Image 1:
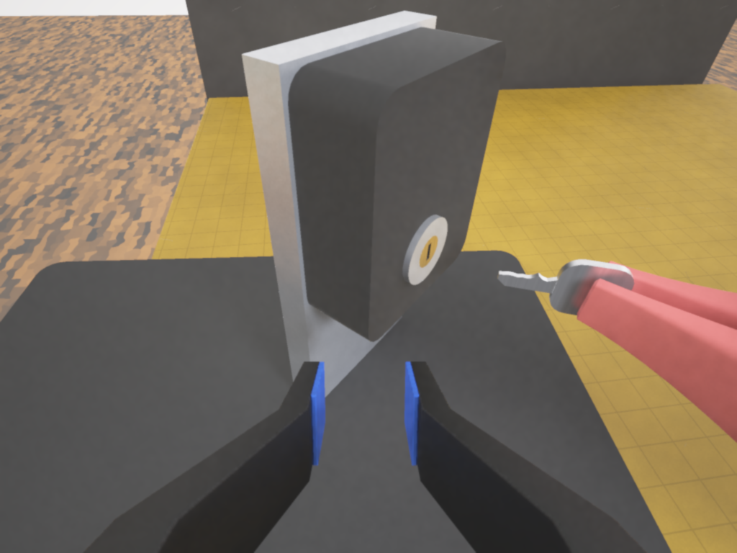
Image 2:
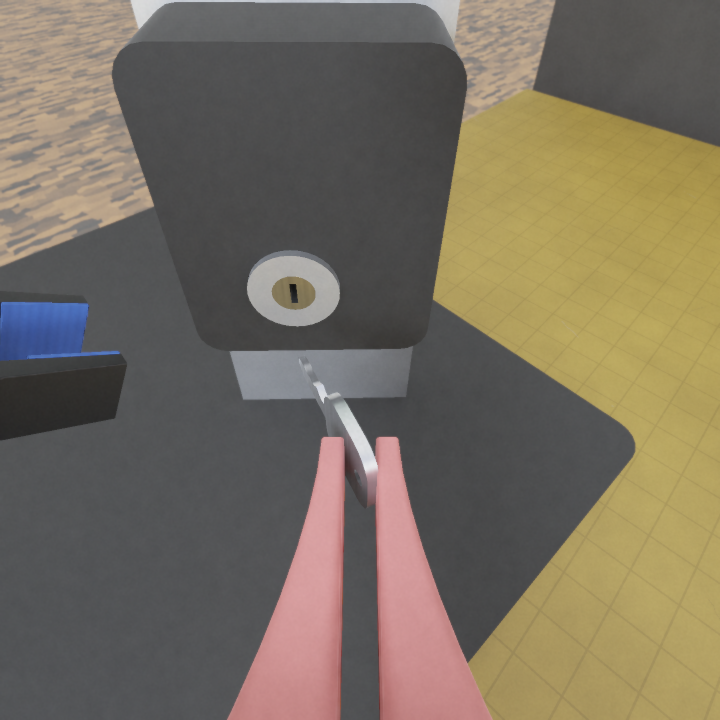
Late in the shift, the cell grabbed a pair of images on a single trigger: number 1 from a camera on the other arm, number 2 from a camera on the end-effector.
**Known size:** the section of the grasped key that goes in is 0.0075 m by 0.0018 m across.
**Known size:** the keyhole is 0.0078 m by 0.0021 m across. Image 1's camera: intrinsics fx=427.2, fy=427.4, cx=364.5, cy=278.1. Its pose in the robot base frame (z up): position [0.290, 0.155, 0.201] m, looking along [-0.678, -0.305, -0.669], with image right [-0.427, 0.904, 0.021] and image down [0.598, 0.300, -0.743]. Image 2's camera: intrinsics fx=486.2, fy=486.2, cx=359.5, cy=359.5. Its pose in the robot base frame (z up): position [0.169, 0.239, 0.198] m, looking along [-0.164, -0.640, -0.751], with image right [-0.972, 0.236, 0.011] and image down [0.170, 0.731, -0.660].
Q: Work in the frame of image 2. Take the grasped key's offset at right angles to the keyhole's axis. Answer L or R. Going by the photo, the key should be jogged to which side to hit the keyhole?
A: L

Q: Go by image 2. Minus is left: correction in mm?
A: -4 mm

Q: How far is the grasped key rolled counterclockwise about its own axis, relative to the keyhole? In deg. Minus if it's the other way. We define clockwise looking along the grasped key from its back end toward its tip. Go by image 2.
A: 1

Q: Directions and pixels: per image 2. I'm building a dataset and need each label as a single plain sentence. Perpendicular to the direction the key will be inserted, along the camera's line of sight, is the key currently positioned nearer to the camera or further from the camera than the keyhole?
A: It is positioned nearer to the camera.

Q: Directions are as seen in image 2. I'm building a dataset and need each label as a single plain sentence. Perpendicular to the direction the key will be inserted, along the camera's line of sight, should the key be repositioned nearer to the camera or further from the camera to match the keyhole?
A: It should be repositioned further from the camera.

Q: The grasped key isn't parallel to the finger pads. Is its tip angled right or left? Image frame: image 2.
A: left

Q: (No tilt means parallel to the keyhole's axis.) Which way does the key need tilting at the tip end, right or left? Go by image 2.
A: Right

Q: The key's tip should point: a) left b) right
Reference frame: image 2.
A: b
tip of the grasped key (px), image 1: (498, 275)
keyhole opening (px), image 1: (428, 251)
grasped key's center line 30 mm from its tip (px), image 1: (585, 289)
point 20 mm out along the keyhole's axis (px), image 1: (475, 273)
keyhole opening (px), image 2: (293, 293)
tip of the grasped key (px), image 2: (301, 358)
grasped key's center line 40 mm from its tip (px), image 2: (366, 480)
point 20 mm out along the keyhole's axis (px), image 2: (289, 340)
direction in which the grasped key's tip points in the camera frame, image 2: [-0.43, -0.68, 0.59]
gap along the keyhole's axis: 27 mm
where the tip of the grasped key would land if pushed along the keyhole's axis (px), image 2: (306, 292)
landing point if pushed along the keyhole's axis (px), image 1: (433, 246)

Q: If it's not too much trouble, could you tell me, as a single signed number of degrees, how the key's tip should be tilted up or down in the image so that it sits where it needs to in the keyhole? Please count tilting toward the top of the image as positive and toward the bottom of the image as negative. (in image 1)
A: +15°

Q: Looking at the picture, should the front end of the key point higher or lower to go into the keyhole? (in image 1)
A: higher
